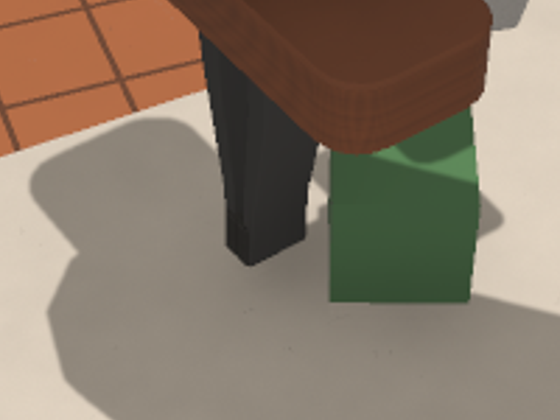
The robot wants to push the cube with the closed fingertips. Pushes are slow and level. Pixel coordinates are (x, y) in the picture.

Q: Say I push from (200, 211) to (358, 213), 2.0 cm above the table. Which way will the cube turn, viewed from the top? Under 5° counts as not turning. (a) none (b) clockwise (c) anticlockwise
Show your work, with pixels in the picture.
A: In the picture, it goes mostly right.
The center of mass is at (400, 204). Projected to the push's height, it's at (399, 214).
The push's line passes through the center of mass.
Pushing right, through the center of mass, slides it with almost no turn.
Answer: a
